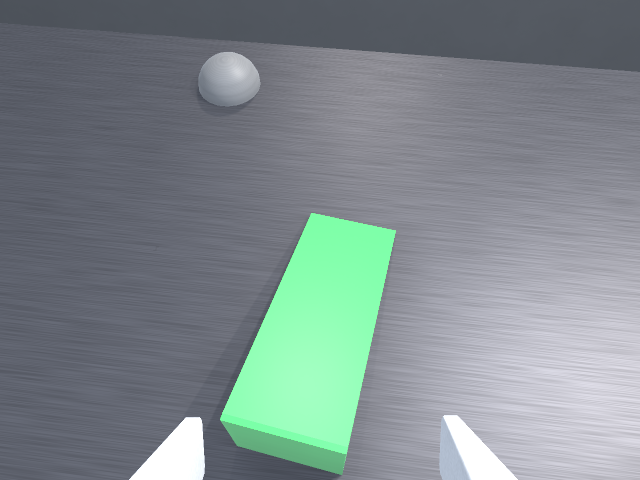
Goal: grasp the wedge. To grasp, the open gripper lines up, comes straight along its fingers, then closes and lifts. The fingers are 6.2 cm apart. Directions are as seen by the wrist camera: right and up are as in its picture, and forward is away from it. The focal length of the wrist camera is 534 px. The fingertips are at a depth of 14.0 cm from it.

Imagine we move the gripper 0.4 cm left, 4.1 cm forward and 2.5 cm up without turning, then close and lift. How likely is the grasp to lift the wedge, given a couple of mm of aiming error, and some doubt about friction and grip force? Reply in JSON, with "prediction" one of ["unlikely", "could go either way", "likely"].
{"prediction": "could go either way"}

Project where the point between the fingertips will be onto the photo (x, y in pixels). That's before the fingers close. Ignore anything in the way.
(308, 322)

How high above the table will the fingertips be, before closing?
2.9 cm

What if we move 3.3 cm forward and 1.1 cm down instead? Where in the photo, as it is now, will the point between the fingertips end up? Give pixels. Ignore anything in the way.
(321, 439)
